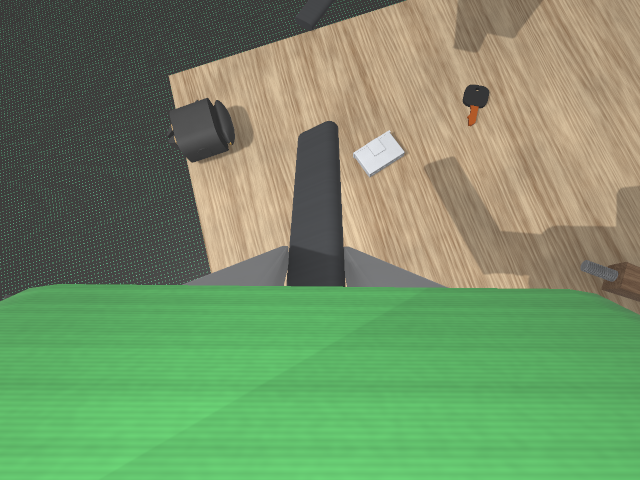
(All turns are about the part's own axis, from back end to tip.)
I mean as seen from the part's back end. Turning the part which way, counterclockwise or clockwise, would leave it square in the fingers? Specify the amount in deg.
clockwise, 30 deg
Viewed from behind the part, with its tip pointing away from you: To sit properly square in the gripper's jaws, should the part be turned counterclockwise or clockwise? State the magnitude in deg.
clockwise, 30 deg
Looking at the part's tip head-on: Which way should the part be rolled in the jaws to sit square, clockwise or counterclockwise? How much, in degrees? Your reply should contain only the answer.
counterclockwise, 30 deg
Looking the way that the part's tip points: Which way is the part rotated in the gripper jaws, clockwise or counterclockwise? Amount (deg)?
counterclockwise, 30 deg
